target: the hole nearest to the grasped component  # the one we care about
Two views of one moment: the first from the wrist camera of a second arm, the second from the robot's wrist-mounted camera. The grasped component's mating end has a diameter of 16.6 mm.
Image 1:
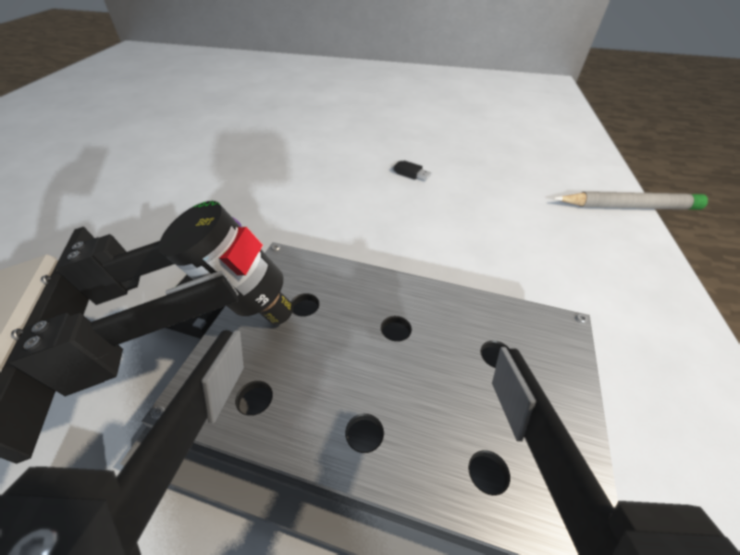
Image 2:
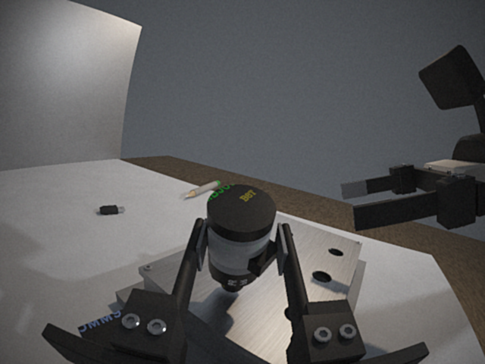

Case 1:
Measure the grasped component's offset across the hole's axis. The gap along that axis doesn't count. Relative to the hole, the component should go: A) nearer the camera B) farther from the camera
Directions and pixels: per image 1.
B
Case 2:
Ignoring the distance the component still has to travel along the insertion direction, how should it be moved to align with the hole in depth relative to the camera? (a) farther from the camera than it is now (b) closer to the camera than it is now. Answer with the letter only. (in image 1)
a
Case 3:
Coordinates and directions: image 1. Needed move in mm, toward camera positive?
-7.0 mm
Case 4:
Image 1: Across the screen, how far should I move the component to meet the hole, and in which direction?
14.2 mm to the right
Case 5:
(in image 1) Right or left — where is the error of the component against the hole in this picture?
Left
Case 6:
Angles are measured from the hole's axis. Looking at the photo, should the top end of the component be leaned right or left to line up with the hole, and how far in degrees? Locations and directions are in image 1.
Right, 23°
